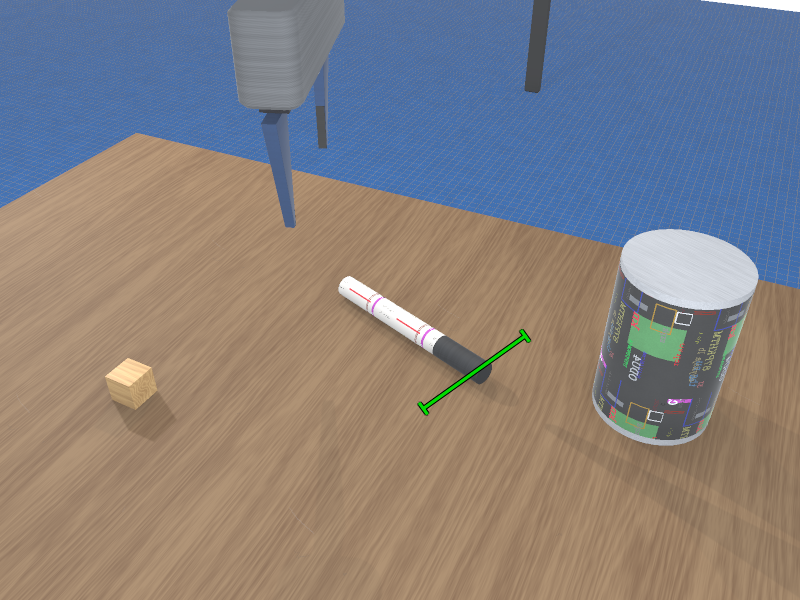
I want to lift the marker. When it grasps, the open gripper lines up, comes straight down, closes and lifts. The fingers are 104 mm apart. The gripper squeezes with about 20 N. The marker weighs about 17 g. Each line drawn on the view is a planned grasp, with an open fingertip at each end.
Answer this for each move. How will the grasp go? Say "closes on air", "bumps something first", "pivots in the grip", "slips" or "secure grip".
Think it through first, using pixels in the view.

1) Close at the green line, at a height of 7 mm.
Open fingertips: (423, 408) and (525, 335)
Way in: clear.
The fingers overlap it by 9 mm from their tips.
Width at the pads: 15 mm
Once gripped, the pads press on it head-on.
Weight: about 17 g
Center of mass: (410, 326), 63 mm horizontally from the middle of where it's gripped
The pads can hold that.
Answer: secure grip
